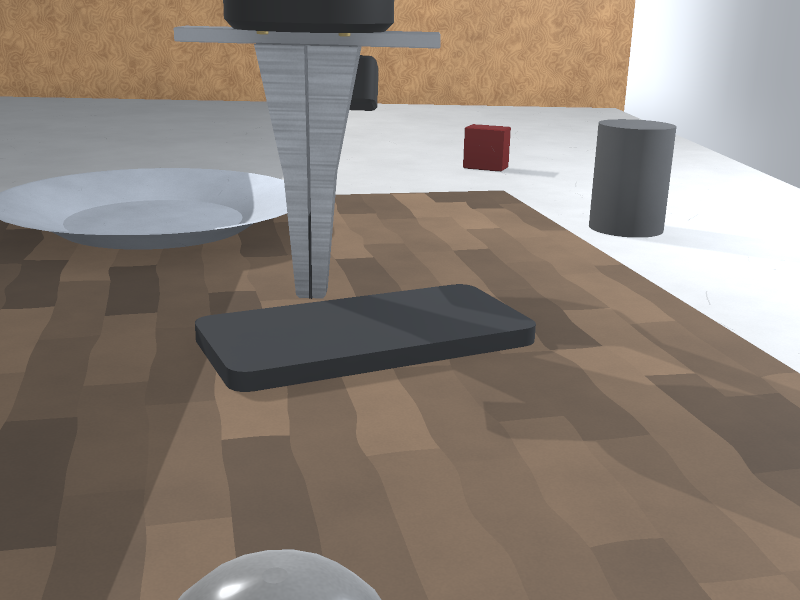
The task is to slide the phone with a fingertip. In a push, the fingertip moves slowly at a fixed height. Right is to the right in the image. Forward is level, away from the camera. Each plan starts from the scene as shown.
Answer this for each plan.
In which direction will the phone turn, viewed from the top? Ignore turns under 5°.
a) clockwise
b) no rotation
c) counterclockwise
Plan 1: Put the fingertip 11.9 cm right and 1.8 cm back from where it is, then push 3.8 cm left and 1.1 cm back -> b
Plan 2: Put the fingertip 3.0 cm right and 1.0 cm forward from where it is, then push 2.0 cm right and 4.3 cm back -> a
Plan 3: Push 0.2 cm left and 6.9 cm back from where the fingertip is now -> c
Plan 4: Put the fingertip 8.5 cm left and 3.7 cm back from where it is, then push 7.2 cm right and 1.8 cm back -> c
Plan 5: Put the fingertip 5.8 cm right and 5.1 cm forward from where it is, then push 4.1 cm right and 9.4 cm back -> a
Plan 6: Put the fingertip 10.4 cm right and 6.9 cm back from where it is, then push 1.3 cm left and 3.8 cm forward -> c
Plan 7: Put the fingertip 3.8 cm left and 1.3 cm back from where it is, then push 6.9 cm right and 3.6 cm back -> c
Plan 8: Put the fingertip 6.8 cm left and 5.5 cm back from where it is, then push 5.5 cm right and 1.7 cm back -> c
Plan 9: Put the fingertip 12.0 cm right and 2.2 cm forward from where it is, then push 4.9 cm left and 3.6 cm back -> b
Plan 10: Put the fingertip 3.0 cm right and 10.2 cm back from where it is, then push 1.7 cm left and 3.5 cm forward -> a
